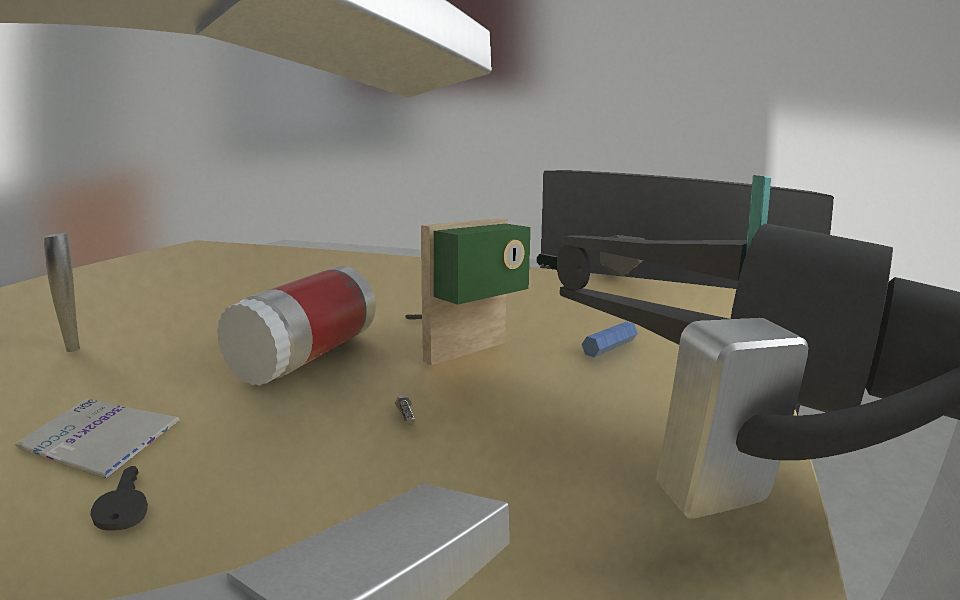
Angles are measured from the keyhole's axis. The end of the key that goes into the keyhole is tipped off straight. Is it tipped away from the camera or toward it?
away

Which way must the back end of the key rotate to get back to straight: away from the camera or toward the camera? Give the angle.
Away from the camera, 11°

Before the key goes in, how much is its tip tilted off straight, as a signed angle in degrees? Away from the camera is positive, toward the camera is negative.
+11°
